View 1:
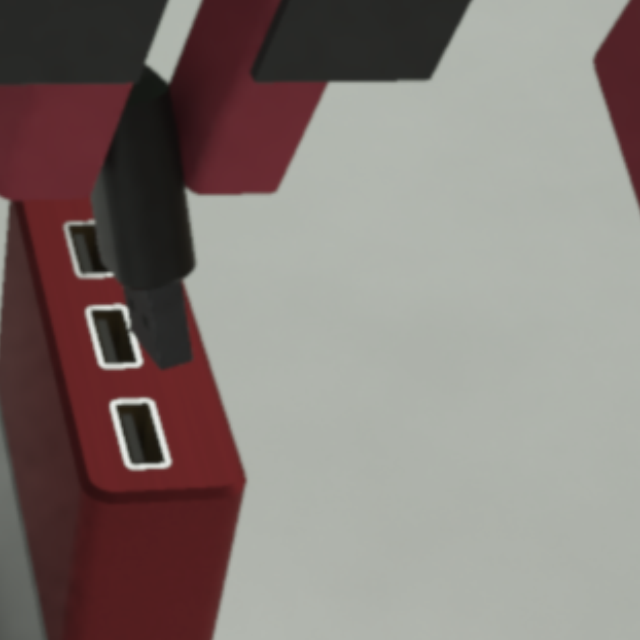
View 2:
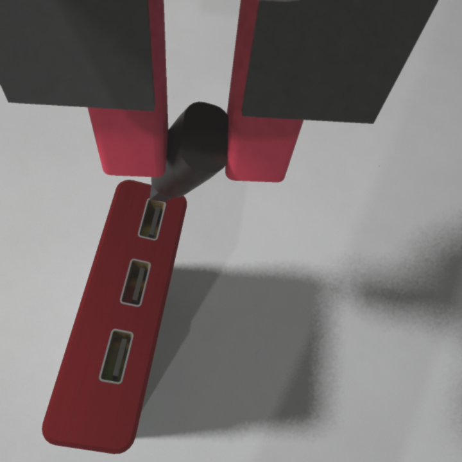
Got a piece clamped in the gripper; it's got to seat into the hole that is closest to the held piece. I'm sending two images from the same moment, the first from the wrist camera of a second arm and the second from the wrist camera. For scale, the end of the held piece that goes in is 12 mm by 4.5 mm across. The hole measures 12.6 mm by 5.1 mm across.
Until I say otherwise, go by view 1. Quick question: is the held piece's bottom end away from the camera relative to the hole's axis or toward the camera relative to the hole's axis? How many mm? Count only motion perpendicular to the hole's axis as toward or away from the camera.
toward, 3.2 mm
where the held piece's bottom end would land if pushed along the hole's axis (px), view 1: (145, 450)
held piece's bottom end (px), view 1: (161, 347)
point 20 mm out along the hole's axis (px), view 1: (157, 321)
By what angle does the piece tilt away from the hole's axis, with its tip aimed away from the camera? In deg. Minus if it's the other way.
-10
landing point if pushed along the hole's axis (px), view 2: (154, 209)
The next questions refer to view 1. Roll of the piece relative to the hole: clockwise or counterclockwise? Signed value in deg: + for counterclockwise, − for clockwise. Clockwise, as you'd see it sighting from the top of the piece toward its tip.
9
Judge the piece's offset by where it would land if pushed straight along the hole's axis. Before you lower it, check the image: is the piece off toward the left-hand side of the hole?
No
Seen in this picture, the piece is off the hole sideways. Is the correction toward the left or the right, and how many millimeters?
Toward the left, 1.1 mm
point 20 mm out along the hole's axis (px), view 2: (158, 187)
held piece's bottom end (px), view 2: (160, 179)
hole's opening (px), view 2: (152, 218)
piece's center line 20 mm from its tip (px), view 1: (139, 207)
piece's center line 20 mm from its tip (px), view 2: (181, 159)
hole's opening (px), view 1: (139, 433)
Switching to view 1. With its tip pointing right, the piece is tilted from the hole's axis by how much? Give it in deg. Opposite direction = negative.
15
